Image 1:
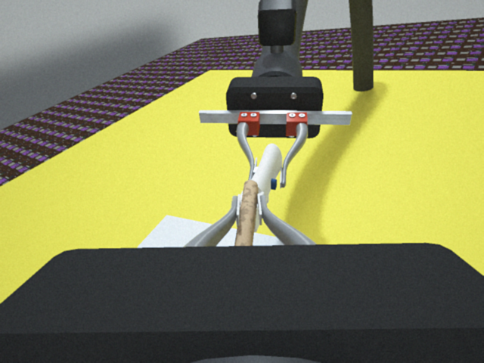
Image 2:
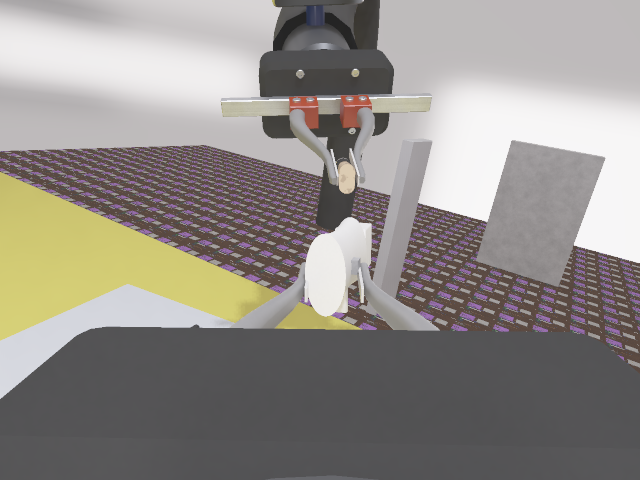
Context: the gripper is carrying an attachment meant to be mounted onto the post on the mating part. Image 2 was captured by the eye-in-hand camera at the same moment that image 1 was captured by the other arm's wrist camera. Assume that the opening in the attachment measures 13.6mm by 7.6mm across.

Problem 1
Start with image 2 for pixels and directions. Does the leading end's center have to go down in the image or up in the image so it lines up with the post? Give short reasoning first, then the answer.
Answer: Leading end at [357, 243], post at [347, 179]
Gap along the axis ≈ 3.1 mm
Pushed straight on, it lands at [356, 241]
Its miss has a component of 62.9 px down in the image
Scale that way ≈ 2.16 px/mm
Offset = 62.9 / 2.16 = 29.1 mm
=> up
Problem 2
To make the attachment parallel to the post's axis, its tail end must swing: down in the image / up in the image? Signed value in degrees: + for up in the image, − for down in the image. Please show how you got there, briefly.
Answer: Leading end at [357, 243]
50 mm back along its center line: [330, 270]
If it were straight, that would be at [364, 273]
The difference has a component of 1.9 px up in the image
At about 2.77 px/mm, that's 1.9 / 2.77 = 0.7 mm
Its tail end leans asin(0.7 / 50) = 1° that way, so its leading end points down in the image
=> -1
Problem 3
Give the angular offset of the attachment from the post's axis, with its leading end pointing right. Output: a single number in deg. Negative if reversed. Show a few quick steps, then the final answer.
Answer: Leading end at [357, 243]
50 mm back along its center line: [330, 270]
If it were straight, that would be at [364, 273]
The difference has a component of 33.8 px left
At about 2.87 px/mm, that's 33.8 / 2.87 = 11.8 mm
Its tail end leans asin(11.8 / 50) = 14° that way, so its leading end points right
=> 14
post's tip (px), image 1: [251, 189]
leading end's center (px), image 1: [245, 220]
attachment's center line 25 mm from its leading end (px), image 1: [258, 191]
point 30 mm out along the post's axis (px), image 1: [256, 153]
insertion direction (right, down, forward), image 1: [-0.11, 0.68, -0.73]
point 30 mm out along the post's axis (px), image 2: [349, 183]
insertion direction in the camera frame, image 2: [0.03, -0.20, 0.98]
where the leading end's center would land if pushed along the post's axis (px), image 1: [244, 224]
